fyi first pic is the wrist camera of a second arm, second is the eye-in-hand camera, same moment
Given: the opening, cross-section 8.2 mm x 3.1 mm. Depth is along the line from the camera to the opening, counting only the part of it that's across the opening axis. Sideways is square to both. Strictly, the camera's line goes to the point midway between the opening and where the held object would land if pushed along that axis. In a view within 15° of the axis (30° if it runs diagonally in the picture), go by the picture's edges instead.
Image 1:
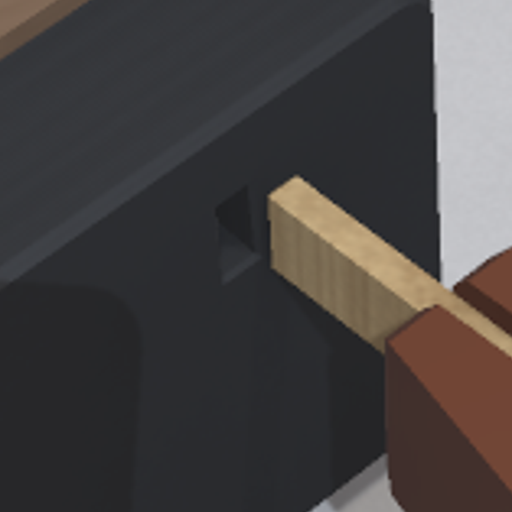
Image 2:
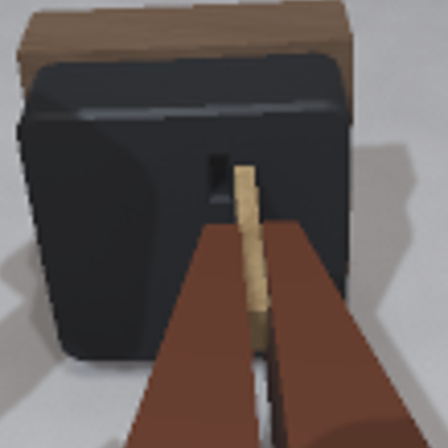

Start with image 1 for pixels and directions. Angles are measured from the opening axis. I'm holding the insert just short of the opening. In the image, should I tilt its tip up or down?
Up
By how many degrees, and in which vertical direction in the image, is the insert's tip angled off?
2° down
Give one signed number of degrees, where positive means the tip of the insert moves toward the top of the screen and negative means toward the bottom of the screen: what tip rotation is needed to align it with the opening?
2
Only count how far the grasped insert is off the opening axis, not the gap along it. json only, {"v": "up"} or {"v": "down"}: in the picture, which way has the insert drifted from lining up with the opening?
{"v": "up"}
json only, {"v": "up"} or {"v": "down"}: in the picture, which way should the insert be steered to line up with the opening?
{"v": "down"}
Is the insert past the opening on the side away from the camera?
Yes
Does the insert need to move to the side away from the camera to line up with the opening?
No
